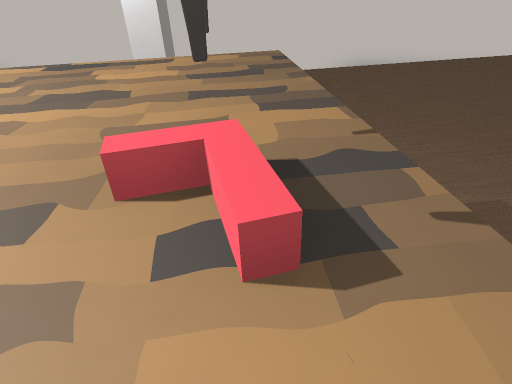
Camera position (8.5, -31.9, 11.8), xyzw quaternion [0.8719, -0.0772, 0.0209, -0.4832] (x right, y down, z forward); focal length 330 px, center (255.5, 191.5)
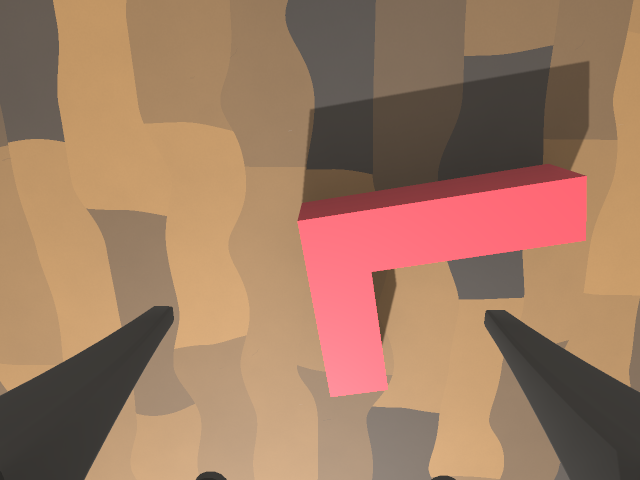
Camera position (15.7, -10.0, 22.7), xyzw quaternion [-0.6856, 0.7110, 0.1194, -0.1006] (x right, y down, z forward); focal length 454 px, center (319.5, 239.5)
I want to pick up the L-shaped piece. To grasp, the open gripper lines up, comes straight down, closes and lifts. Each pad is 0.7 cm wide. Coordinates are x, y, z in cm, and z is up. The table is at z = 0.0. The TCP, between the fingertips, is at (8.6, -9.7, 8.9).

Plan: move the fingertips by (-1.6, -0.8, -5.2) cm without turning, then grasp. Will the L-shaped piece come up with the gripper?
No.

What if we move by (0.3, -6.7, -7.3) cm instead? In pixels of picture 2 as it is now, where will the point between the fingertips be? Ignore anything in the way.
(468, 235)

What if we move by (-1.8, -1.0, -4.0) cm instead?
(352, 310)
